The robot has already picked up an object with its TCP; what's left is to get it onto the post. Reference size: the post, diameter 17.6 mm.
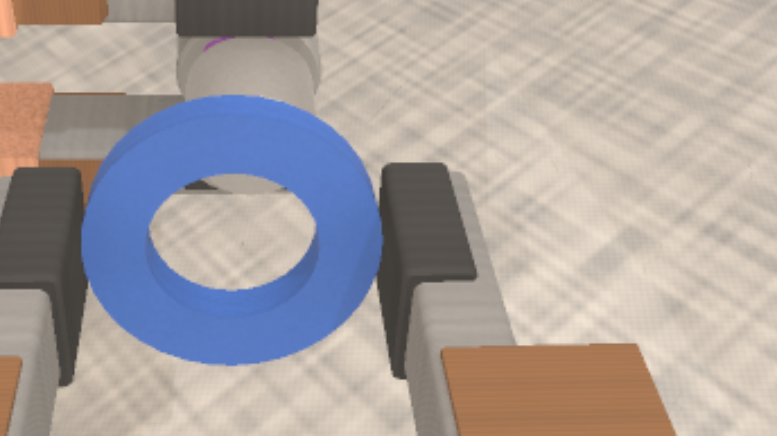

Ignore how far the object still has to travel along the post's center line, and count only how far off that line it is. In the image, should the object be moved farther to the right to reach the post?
Yes

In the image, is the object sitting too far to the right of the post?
No

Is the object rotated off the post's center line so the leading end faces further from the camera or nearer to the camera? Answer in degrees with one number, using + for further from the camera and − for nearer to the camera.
13

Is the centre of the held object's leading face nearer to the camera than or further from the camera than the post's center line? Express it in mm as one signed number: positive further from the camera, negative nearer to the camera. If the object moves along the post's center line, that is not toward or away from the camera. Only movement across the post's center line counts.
1.2

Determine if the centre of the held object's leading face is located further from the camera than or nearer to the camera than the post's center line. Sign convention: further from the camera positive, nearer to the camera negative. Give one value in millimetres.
1.2
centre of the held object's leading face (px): [232, 222]
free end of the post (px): [252, 158]
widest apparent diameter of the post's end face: 105 px
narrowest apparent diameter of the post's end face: 76 px
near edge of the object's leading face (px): [228, 93]
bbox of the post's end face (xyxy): [200, 119, 304, 194]
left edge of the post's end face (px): [200, 159]
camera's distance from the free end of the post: 13.4 cm
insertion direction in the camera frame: [-0.05, -0.61, 0.79]
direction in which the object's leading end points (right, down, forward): [-0.05, -0.42, 0.91]
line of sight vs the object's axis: 34 degrees
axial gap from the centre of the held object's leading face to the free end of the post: 9.9 mm
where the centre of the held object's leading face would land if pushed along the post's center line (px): [231, 165]
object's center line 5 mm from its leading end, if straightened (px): [233, 253]
